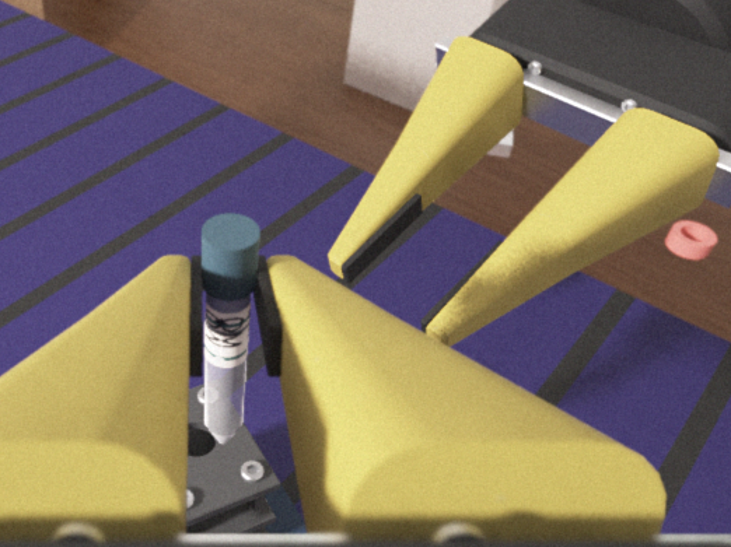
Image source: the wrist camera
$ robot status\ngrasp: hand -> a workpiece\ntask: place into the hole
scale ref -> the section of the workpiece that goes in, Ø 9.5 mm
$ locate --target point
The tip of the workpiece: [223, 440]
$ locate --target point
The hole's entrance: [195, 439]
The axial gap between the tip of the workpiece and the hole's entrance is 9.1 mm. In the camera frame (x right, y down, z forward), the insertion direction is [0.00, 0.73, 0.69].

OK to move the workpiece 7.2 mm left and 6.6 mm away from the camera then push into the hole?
Yes. It's already straight, so go ahead.

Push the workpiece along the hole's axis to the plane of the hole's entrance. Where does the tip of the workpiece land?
[222, 460]

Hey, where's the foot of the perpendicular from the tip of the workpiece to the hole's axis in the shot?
[195, 418]

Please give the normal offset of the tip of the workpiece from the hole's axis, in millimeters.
9.7 mm

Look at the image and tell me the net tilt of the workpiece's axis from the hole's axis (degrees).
0°
